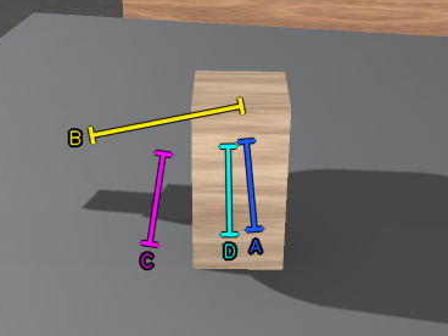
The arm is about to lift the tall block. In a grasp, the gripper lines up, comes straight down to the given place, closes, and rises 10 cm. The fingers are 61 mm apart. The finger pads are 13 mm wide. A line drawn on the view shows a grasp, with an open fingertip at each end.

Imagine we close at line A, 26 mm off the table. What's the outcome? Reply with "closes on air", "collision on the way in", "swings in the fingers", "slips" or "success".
success
